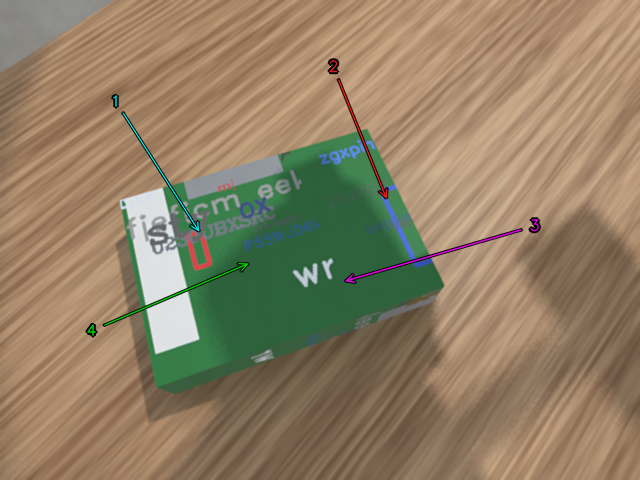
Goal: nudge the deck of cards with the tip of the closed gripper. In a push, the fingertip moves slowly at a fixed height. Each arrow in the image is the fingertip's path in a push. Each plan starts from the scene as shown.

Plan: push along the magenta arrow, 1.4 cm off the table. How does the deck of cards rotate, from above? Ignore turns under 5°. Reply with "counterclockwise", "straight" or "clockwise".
clockwise

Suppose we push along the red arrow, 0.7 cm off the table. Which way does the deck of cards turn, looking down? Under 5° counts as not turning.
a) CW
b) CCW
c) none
a
